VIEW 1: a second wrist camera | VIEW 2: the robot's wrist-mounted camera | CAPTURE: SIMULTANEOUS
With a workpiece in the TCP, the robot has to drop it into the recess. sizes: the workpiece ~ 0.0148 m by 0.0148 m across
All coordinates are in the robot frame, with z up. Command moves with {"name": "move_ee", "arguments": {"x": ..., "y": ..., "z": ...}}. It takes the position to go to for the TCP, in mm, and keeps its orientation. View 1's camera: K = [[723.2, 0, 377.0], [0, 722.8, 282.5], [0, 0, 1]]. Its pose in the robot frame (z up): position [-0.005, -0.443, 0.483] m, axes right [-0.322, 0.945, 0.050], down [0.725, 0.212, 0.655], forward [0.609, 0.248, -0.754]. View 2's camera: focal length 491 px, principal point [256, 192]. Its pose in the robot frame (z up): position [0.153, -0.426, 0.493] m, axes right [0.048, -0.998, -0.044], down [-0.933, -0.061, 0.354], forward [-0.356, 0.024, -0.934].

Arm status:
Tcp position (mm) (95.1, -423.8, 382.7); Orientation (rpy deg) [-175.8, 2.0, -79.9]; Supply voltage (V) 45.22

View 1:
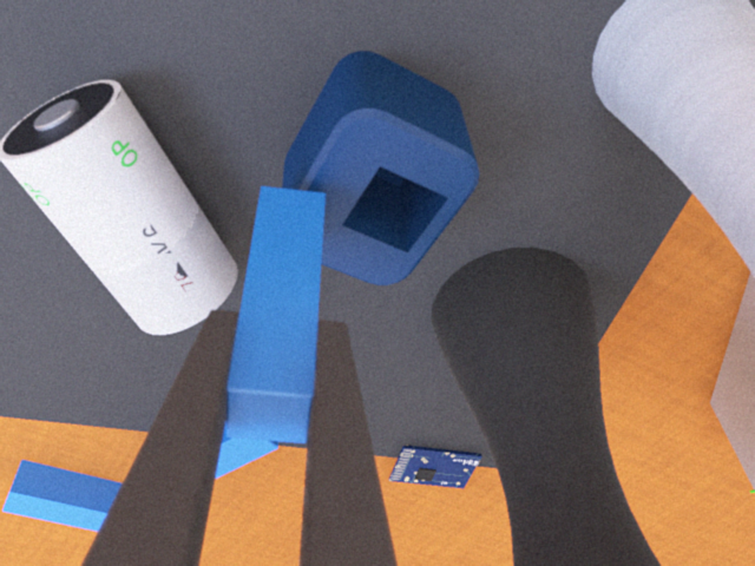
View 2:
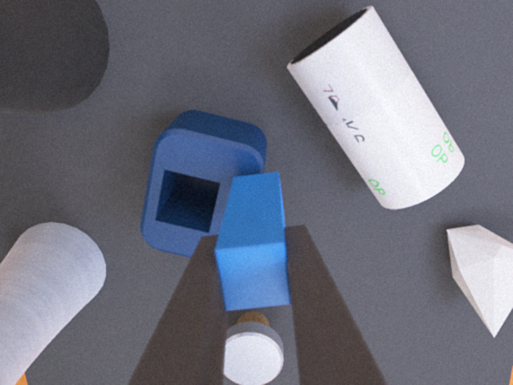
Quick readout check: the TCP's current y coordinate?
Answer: -423.8
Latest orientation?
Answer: [-175.8, 2.0, -79.9]
